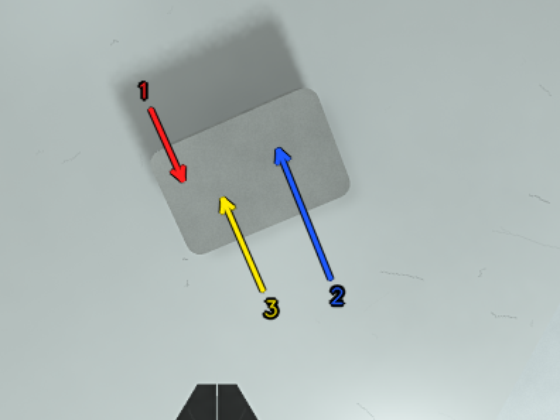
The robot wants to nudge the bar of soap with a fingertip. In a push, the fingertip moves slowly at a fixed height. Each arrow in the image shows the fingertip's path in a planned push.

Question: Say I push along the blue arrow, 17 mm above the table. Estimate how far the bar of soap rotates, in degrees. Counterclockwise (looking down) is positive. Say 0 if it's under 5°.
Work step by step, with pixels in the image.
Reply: The push goes from [330, 278] to [278, 150].
In the image, it goes mostly up.
The center of mass is at [249, 170].
The push's line passes right of the center of mass.
Pushing up, right of the center of mass, turns it counterclockwise.
Answer: 33
